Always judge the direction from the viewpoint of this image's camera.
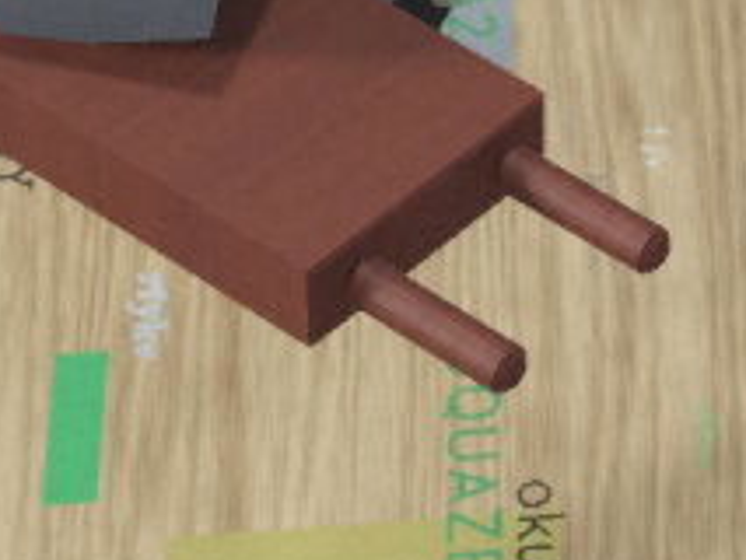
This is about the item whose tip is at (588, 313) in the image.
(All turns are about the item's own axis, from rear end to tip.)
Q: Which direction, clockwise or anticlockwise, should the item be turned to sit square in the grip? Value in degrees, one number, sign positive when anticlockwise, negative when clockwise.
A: 24
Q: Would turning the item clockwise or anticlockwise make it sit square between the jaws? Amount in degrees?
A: 24° anticlockwise
